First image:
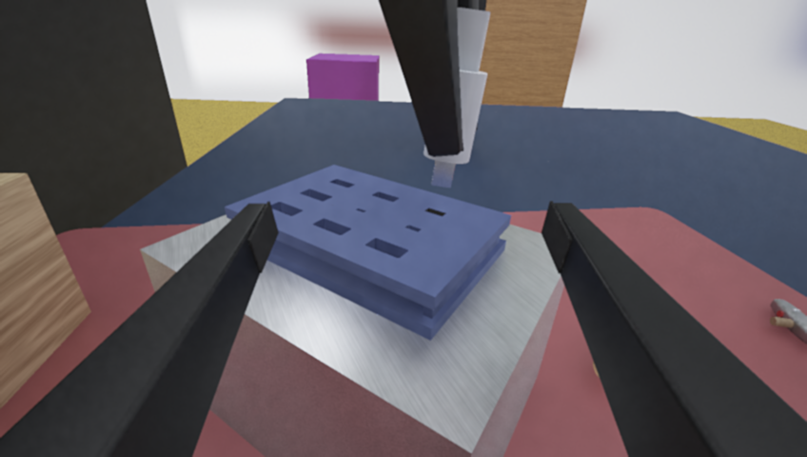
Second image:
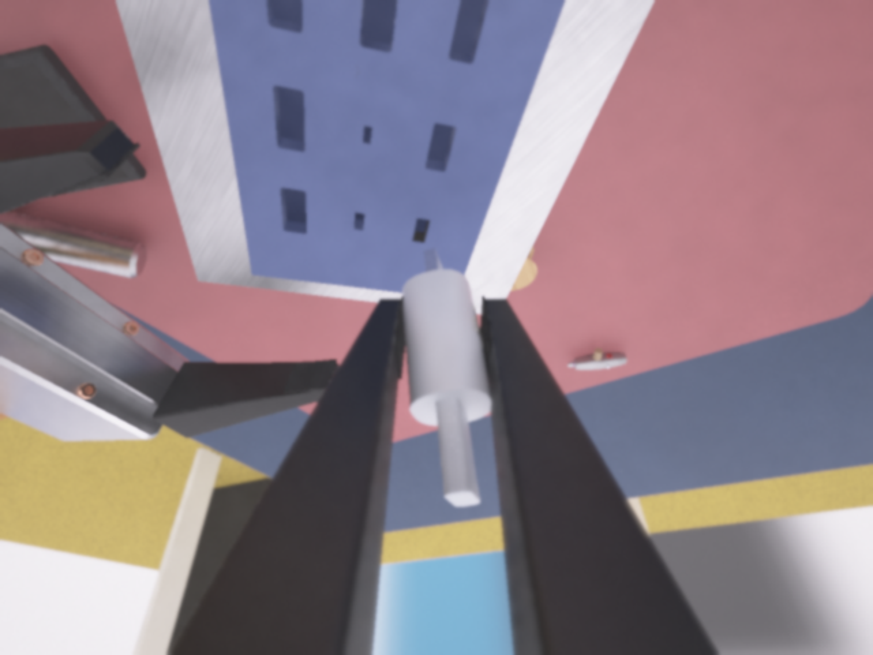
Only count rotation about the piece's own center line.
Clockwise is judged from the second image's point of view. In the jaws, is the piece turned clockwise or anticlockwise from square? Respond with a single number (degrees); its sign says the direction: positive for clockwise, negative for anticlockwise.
-14
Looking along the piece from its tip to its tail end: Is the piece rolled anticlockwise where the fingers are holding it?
no
